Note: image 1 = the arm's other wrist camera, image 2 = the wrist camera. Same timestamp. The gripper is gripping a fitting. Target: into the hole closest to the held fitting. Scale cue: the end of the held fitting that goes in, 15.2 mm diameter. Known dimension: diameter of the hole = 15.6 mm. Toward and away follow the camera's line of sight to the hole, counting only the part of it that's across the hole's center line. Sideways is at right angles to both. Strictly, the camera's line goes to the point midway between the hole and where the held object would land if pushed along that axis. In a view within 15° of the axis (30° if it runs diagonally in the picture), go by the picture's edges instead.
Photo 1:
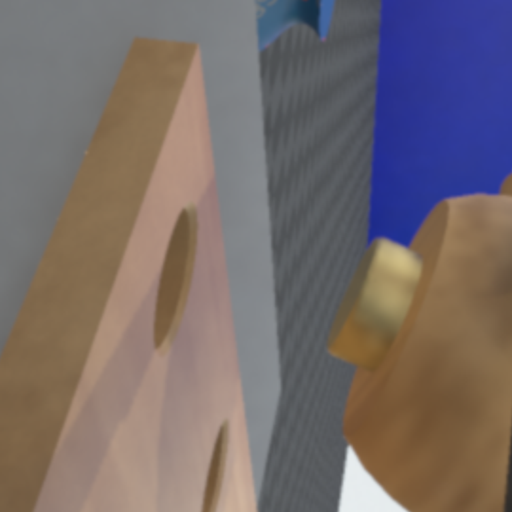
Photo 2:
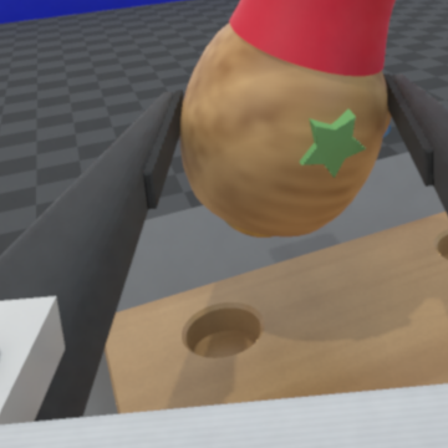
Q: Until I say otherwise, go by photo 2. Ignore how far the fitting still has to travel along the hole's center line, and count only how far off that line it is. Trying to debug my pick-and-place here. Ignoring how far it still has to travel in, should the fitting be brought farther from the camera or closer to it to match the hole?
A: Closer
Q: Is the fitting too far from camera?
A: Yes
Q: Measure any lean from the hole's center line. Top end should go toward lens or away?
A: away
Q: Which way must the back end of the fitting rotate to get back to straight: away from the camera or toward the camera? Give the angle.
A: Away from the camera, 7°
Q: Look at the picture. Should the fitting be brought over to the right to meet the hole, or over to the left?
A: left
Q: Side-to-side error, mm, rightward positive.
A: 8.3 mm
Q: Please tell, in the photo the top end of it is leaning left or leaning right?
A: right
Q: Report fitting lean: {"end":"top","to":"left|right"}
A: {"end":"top","to":"right"}
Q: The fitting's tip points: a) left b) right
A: a
